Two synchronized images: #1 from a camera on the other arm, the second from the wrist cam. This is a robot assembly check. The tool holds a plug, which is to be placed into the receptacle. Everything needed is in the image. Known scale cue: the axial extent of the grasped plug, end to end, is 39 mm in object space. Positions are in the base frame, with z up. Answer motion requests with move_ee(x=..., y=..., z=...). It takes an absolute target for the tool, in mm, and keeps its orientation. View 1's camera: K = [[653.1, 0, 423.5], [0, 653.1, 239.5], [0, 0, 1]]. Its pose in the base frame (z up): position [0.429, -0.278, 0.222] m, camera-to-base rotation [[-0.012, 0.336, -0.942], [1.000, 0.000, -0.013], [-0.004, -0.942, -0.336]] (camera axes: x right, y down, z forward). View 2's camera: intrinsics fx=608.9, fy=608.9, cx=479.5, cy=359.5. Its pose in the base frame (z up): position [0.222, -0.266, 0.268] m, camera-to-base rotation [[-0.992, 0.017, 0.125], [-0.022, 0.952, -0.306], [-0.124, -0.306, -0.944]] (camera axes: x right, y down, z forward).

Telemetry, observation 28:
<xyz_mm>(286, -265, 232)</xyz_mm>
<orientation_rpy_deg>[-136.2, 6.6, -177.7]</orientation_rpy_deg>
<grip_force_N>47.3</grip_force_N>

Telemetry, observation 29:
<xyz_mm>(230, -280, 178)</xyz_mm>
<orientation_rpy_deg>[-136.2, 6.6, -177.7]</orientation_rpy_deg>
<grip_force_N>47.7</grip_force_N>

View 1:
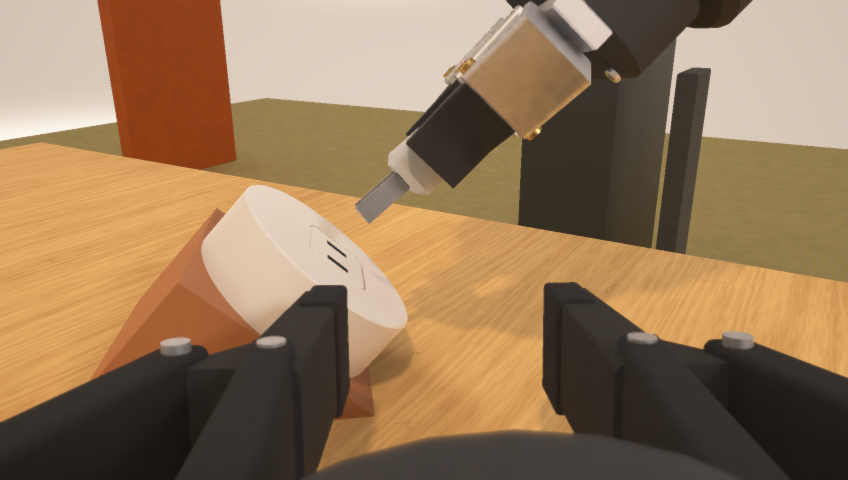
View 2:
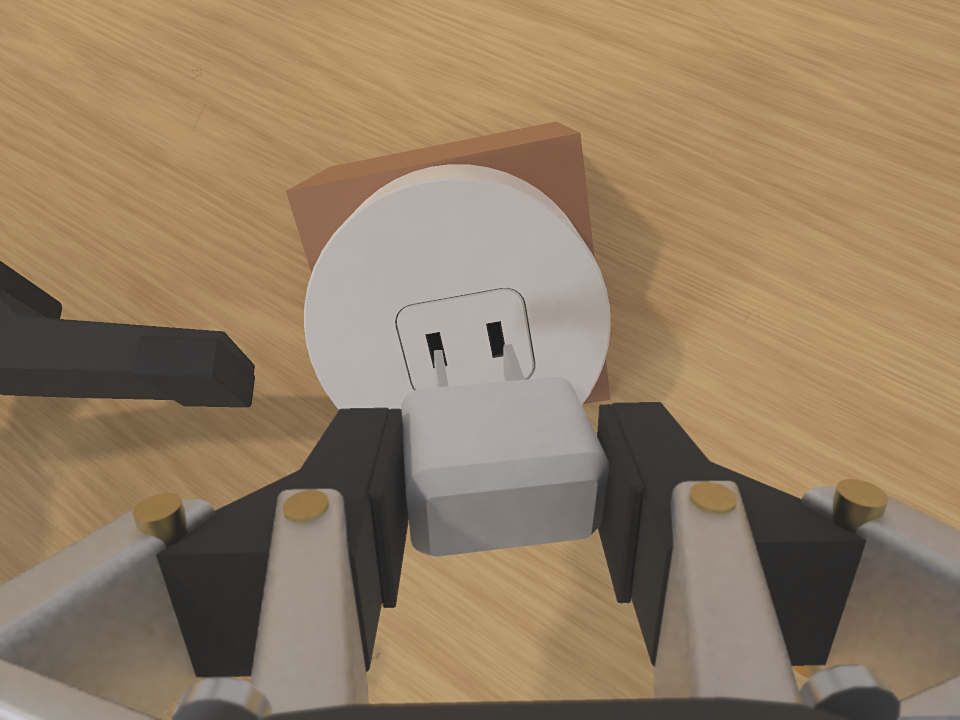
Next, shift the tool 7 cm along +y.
move_ee(x=230, y=-210, z=178)
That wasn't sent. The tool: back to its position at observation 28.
move_ee(x=286, y=-265, z=232)
